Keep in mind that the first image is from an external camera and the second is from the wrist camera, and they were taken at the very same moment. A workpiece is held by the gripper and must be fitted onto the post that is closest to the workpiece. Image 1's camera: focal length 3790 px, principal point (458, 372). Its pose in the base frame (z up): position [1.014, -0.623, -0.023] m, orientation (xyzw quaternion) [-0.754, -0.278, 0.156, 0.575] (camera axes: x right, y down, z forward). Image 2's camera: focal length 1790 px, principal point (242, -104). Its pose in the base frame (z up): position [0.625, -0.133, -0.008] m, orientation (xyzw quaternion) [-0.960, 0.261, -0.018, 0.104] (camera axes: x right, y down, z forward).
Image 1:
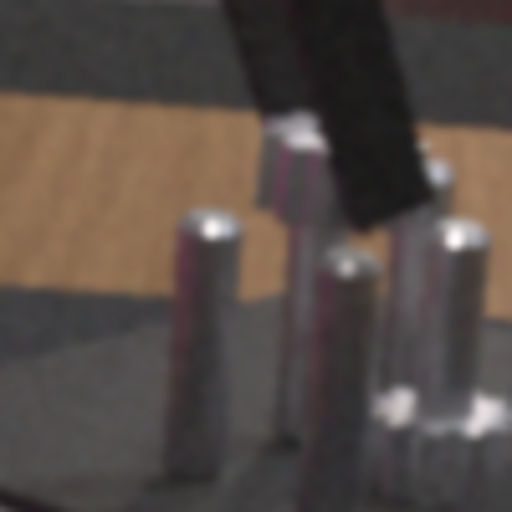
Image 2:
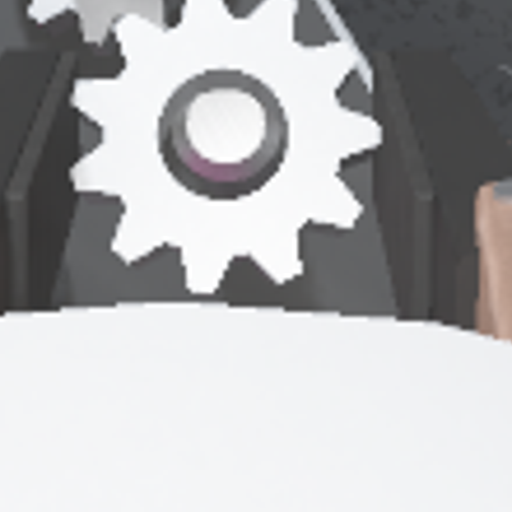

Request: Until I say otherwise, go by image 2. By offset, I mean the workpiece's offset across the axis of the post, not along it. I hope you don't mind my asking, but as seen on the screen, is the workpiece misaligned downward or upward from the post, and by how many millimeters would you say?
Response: Downward, 3.4 mm
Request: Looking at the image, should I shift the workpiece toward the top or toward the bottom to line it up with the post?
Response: Shift it toward the top of the image.
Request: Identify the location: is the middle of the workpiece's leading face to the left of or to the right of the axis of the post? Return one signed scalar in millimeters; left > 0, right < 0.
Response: -0.1
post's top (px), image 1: (350, 255)
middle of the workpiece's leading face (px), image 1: (335, 213)
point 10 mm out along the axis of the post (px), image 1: (354, 199)
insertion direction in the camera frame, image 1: [-0.08, 0.95, 0.29]
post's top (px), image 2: (225, 123)
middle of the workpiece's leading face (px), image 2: (224, 151)
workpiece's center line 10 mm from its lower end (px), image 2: (223, 139)
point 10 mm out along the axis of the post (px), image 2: (222, 115)
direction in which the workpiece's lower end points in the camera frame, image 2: [0.00, 0.25, 0.97]
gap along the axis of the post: 7.6 mm
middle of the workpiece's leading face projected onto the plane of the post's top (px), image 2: (226, 156)
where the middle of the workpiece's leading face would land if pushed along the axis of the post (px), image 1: (332, 256)
